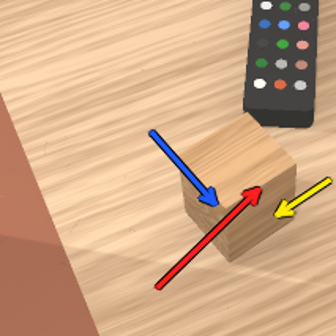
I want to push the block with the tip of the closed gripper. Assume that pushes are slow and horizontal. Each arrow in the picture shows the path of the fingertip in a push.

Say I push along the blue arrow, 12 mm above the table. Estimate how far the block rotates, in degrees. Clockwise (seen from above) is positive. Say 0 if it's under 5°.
-51
